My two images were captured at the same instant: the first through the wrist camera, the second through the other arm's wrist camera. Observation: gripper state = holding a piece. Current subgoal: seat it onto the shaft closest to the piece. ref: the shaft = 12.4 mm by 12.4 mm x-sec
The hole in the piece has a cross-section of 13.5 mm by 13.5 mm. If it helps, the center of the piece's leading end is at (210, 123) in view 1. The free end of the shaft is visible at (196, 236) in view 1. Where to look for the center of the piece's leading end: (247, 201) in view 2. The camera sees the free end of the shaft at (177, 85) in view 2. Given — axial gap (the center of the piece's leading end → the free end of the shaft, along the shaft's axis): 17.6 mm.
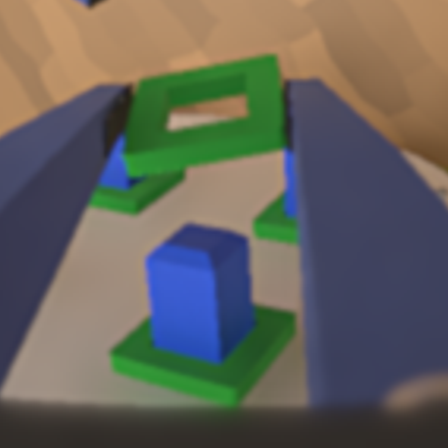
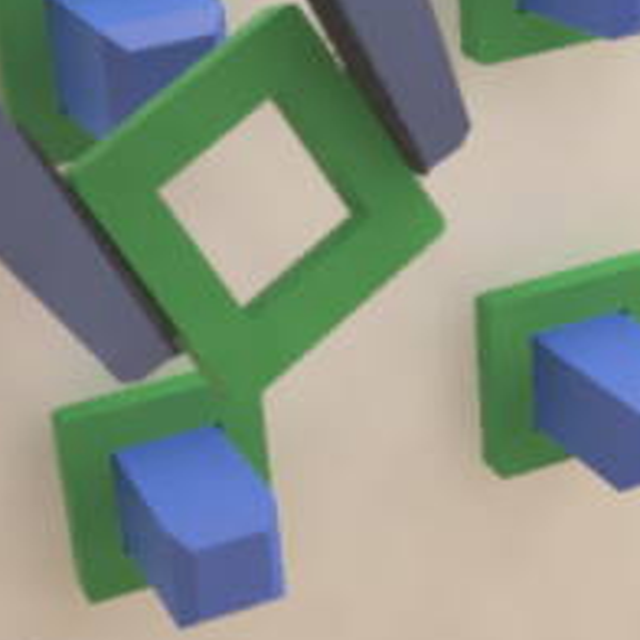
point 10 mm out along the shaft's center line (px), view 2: (216, 114)
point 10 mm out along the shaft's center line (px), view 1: (192, 179)
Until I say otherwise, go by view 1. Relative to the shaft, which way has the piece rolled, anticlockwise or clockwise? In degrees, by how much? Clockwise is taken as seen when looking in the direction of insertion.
25° anticlockwise
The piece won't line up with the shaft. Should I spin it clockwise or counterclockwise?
Spin it 25° clockwise.
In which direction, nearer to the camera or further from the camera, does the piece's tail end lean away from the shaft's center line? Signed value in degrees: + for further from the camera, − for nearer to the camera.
-11
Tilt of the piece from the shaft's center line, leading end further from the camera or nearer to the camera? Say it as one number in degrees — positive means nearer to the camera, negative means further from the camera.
-11
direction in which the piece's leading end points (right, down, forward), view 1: [0.24, 0.89, 0.38]
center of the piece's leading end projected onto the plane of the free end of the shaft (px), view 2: (175, 142)
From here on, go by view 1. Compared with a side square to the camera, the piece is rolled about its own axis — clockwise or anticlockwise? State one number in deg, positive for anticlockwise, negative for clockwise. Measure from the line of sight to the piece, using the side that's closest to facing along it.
-10
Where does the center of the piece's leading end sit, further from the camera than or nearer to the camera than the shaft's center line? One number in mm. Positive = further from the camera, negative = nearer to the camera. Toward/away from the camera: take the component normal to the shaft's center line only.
4.2
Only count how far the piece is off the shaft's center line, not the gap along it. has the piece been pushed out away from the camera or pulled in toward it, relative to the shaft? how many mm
pushed out away from the camera, 4.2 mm
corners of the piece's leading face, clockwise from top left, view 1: (144, 99), (282, 73), (288, 151), (127, 179)
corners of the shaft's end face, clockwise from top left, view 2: (128, 51), (214, 33), (223, 118), (139, 137)
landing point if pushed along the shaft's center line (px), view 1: (217, 223)
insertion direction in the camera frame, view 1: [0.08, 0.98, 0.20]
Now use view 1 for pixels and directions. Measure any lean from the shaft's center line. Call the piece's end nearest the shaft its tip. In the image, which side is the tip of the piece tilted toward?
Right
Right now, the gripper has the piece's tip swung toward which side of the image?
Right
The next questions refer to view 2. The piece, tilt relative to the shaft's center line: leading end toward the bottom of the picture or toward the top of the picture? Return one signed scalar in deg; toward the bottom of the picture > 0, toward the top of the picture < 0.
15
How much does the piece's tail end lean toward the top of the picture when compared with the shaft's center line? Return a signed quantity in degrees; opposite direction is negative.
15
